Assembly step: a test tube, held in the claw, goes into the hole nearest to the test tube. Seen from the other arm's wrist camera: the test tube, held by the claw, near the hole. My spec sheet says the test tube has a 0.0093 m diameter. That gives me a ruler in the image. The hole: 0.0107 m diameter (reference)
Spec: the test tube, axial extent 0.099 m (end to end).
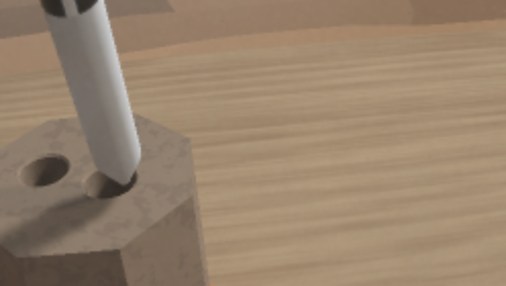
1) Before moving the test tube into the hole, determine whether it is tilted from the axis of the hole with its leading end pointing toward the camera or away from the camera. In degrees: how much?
away, 18 deg
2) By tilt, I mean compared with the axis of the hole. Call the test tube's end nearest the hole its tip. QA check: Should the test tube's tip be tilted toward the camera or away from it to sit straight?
The tip should be tilted 18° toward the camera.
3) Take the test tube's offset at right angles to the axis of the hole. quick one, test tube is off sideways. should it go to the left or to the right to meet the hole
to the left
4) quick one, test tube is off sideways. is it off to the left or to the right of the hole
to the right
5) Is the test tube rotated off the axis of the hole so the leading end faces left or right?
right
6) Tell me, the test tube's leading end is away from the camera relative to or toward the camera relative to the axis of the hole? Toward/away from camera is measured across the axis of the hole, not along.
toward
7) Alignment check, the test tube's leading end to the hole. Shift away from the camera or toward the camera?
away
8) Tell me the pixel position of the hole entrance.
(109, 180)
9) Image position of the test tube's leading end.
(124, 179)
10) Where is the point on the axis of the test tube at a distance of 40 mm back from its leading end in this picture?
(83, 39)
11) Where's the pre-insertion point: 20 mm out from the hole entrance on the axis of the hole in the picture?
(91, 97)
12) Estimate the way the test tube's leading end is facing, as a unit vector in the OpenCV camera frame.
[0.14, 0.58, 0.80]
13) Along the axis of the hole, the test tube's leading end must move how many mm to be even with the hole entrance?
2 mm
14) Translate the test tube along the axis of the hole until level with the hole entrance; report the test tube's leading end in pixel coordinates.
(125, 187)
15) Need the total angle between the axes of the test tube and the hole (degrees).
18 deg
